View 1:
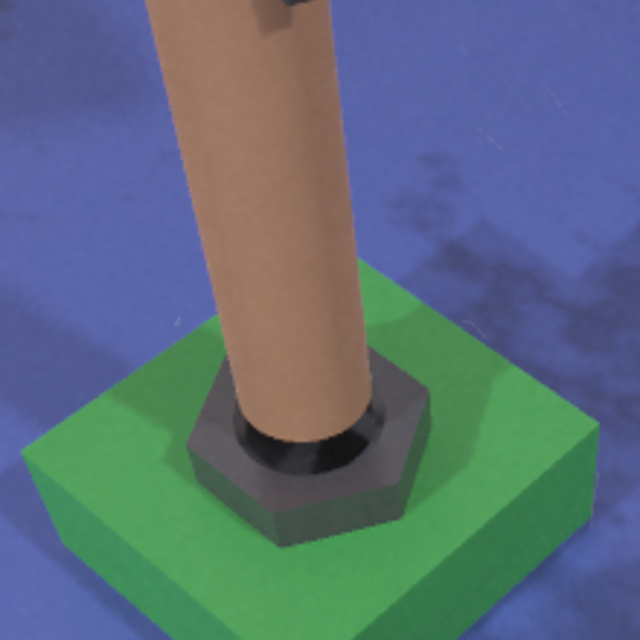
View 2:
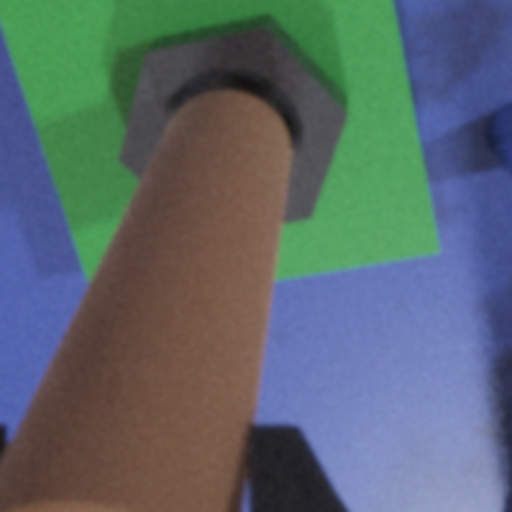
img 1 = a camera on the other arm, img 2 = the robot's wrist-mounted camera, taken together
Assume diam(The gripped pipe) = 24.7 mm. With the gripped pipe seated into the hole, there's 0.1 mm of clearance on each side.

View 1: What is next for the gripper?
It's lined up and straight, so slide it straight in.
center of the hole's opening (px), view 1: [309, 416]
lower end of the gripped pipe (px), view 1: [305, 390]
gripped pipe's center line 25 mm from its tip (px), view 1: [287, 290]
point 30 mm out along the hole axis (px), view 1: [288, 300]
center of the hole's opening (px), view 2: [230, 138]
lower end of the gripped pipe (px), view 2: [227, 151]
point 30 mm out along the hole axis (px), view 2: [211, 201]
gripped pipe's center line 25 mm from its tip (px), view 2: [210, 205]
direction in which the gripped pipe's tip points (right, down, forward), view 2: [0.08, -0.36, 0.93]
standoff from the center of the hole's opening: 7 mm
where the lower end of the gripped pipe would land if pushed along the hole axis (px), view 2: [231, 138]
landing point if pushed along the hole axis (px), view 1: [309, 416]
